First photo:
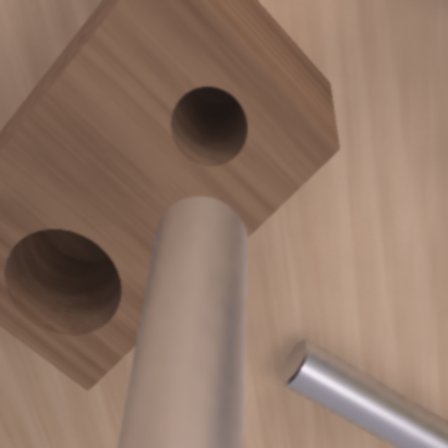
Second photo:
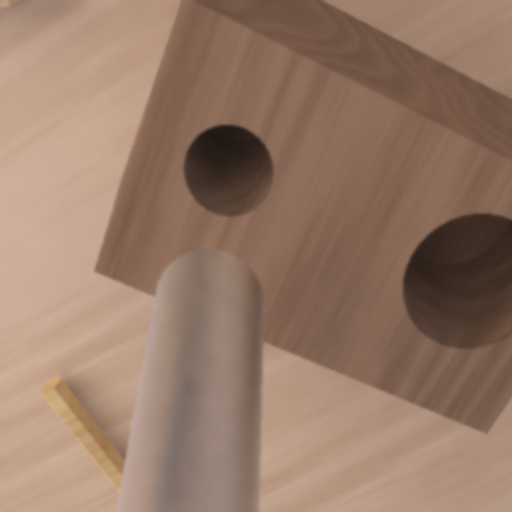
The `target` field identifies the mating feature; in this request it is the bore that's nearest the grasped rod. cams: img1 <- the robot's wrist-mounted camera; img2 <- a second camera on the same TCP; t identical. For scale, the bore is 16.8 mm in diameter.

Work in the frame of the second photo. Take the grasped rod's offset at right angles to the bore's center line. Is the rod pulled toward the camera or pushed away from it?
pulled
